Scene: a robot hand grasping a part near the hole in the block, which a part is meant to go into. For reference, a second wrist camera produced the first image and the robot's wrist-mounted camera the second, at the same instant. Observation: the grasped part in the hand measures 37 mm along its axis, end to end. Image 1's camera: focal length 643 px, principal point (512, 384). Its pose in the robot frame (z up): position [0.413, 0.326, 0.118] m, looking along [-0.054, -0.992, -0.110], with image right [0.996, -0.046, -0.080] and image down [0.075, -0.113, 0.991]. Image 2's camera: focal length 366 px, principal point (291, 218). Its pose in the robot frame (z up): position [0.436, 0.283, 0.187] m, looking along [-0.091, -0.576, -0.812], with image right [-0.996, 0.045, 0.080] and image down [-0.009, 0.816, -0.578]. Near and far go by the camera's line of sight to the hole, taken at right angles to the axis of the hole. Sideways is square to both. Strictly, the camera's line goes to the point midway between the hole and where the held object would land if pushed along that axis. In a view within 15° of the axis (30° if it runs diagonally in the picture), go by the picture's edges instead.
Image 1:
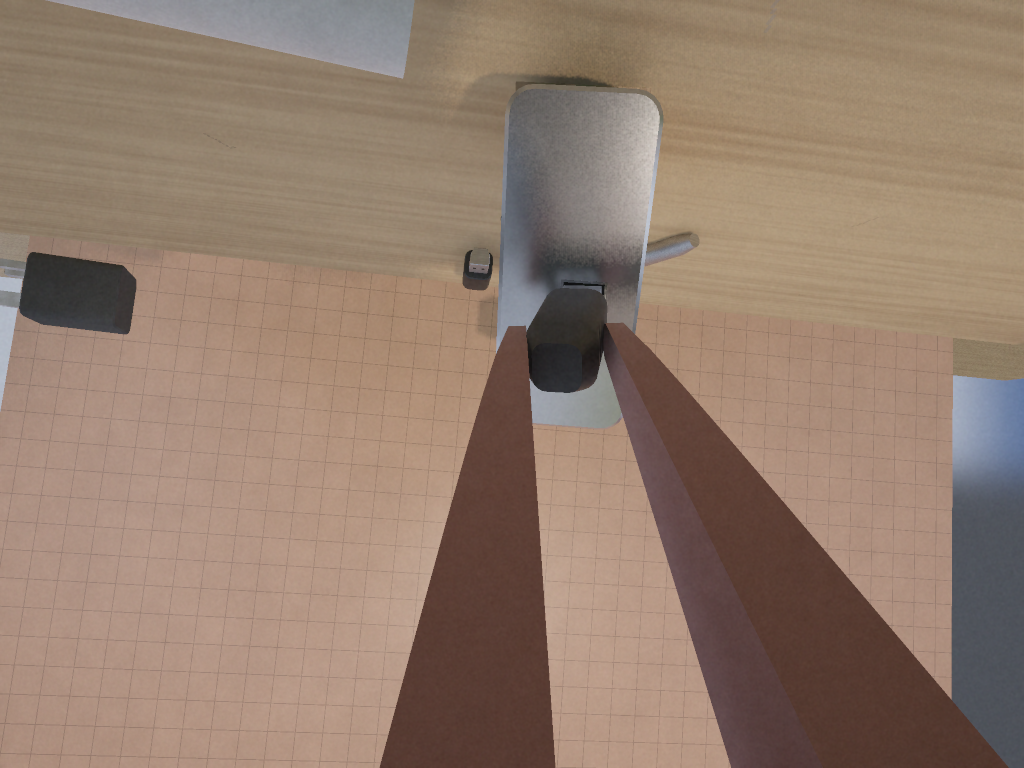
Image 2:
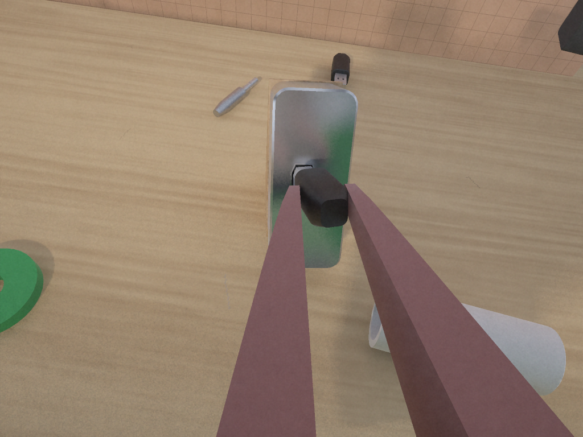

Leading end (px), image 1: (582, 302)
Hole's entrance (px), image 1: (582, 301)
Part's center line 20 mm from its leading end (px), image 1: (570, 333)
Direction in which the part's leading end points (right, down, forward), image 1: [0.21, -0.40, 0.89]
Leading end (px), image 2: (303, 175)
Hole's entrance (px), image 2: (303, 175)
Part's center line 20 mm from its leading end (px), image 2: (318, 193)
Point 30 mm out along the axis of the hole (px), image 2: (314, 204)
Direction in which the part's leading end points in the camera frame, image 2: [-0.21, -0.39, 0.89]
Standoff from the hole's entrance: 0.6 mm
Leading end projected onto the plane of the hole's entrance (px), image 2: (303, 175)
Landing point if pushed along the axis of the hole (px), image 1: (582, 301)
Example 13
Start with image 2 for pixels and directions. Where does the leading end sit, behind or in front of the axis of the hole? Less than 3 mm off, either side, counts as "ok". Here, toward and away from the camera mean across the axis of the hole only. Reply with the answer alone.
ok
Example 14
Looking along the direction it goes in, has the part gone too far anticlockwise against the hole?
Yes
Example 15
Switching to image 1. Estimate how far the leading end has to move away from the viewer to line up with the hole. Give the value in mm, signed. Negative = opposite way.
0.1
